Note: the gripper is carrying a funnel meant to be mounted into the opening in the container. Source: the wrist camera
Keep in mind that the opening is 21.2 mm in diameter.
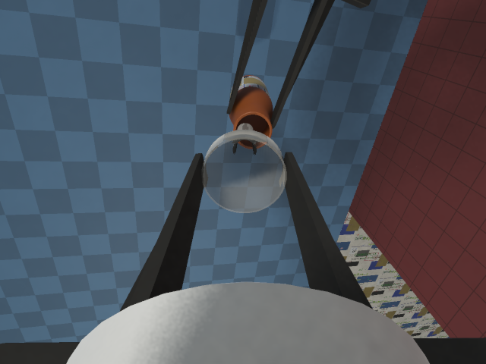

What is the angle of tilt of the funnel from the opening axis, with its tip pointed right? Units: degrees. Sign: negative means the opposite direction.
1

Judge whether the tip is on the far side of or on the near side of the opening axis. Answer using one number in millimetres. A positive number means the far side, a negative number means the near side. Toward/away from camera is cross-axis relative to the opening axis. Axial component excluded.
-0.5

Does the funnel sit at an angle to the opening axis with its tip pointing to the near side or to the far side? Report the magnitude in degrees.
0 deg
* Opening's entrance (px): (252, 131)
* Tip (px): (245, 131)
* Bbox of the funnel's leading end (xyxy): [237, 123, 253, 138]
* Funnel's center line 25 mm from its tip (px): (244, 145)
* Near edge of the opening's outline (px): (251, 114)
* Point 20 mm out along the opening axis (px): (253, 142)
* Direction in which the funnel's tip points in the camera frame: [0.02, -0.47, 0.88]
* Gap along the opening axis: 0.2 mm
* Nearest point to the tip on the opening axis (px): (252, 131)
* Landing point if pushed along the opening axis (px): (245, 130)
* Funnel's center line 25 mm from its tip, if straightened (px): (245, 145)
